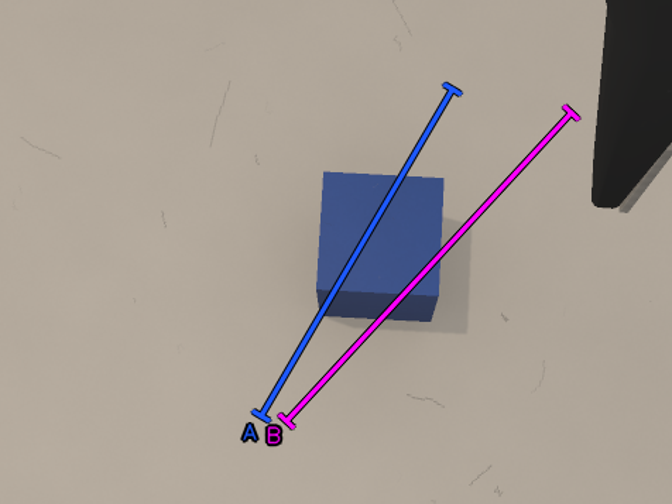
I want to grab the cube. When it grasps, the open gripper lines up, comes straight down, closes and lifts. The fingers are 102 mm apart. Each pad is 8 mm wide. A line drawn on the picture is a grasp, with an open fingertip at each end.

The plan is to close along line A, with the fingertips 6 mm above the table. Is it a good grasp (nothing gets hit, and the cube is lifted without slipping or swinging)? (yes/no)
yes
